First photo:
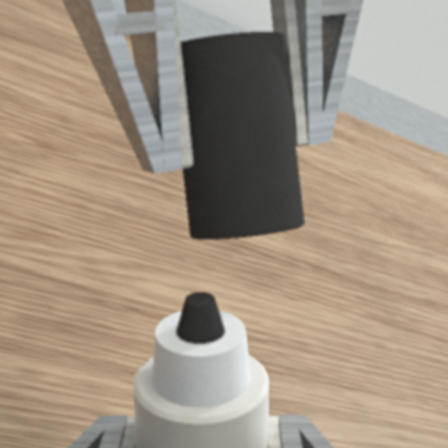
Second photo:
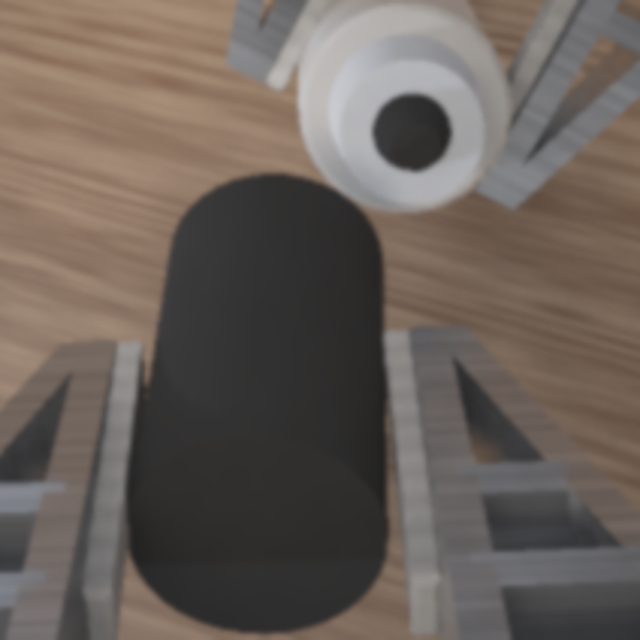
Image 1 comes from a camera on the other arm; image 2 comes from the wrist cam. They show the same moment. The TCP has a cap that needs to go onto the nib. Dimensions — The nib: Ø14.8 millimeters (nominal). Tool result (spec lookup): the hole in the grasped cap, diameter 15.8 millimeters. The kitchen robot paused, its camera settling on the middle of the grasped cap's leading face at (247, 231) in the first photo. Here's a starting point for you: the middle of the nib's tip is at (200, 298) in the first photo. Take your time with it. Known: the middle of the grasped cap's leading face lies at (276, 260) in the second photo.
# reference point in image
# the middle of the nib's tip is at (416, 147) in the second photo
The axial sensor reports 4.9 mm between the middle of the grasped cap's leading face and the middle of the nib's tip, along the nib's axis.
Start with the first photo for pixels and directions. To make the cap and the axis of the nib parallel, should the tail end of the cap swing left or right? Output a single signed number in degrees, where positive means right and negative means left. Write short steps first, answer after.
Leading end at (247, 231)
30 mm back along its center line: (226, 43)
If it were straight, that would be at (248, 44)
The difference has a component of 21.7 px left
At about 6.52 px/mm, that's 21.7 / 6.52 = 3.3 mm
Its tail end leans asin(3.3 / 30) = 6° that way, so its leading end points right
=> 6

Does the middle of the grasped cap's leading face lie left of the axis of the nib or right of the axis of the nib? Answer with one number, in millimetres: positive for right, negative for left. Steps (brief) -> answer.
Leading end at (247, 231), nib at (200, 298)
Gap along the axis ≈ 4.9 mm
Pushed straight on, it lands at (247, 259)
Its miss has a component of 47.0 px right
Scale that way ≈ 6.54 px/mm
Offset = 47.0 / 6.54 = 7.2 mm
=> 7.2

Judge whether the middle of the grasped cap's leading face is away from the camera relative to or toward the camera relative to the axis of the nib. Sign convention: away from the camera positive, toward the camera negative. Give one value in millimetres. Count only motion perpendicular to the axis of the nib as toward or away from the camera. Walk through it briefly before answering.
The first photo: leading end at (247, 231), nib at (200, 298)
The second photo: leading end at (276, 260), nib at (416, 147)
Let g be the gap along the axis, d the offset away from the first photo's camera, and s the offset to the right in the first photo
s ≈ 7.2 mm
In the first photo it looks 10.4 mm out along the axis: 0.88 g + 0.48 d - 0.02 s = 10.4
In the second photo it looks -14.1 mm across the axis (right is positive): -0.67 d - 0.74 s = -14.1
Solving: g = 4.8 mm, d = 13.1 mm
=> 13.1

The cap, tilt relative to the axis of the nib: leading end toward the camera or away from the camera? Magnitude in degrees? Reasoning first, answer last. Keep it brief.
If it were straight, the cap would be seen about 66° from end-on
It's seen about 84° from end-on
Its tail end leans 84 - 66 = 18° away from the camera, so its leading end points toward the camera
=> Toward, 18°
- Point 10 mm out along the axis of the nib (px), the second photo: (425, 180)
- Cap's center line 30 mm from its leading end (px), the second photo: (256, 535)
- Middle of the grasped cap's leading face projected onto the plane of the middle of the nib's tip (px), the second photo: (276, 242)

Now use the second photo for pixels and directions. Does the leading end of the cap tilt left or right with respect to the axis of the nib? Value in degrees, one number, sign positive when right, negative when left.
4
